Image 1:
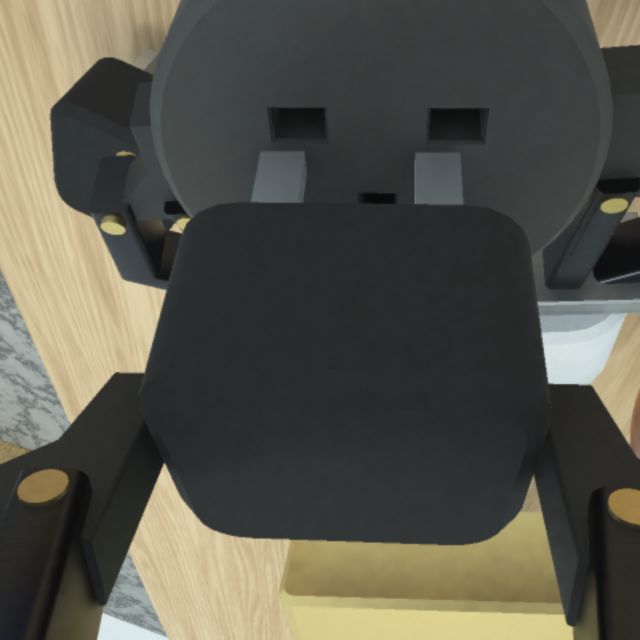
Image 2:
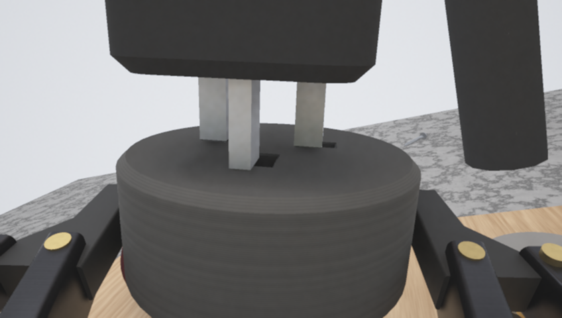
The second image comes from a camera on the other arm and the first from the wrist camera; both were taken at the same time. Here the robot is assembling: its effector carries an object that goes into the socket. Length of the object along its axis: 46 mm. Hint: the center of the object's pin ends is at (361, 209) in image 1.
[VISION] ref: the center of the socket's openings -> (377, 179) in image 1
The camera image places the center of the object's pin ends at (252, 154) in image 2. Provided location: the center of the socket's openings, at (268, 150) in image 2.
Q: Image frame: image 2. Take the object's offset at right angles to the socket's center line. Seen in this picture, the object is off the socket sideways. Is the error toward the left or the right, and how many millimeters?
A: Toward the left, 3.4 mm
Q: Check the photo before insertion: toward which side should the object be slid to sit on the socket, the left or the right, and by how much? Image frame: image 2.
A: The right, 3.4 mm
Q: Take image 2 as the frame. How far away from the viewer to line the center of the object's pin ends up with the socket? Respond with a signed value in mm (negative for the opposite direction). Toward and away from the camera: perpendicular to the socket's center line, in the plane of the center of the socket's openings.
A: +5.0
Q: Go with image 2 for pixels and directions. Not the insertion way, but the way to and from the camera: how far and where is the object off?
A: 5.0 mm too close to the camera
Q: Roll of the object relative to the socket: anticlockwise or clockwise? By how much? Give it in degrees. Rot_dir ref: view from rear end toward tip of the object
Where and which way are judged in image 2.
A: 0 deg
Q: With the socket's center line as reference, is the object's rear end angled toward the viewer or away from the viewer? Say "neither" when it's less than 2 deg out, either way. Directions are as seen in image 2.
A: neither
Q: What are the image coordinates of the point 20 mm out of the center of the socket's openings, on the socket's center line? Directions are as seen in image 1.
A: (372, 277)
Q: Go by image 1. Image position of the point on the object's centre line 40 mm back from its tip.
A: (347, 437)
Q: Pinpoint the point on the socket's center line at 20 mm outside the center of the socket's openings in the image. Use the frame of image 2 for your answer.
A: (271, 58)
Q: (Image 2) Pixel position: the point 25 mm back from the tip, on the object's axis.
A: (254, 28)
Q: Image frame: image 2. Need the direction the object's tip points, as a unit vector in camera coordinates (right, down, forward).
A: [-0.03, 0.96, 0.29]
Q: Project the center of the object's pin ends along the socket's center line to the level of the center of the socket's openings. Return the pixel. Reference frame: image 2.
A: (252, 156)
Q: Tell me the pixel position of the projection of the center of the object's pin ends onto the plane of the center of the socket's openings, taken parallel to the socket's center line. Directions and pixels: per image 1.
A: (361, 207)
